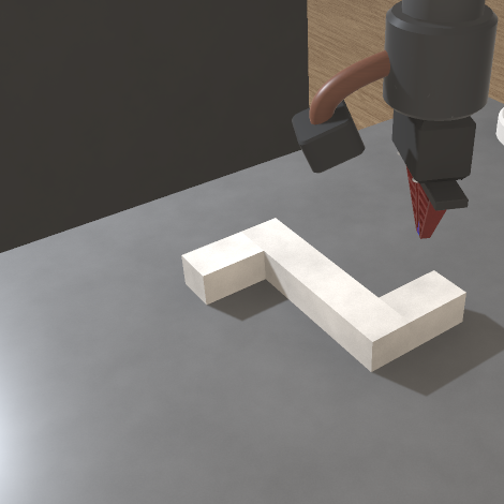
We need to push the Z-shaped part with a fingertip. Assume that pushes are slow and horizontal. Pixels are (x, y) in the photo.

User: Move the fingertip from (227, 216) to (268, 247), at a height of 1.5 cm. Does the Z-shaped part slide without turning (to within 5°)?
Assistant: Yes

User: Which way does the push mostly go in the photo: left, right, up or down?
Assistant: right
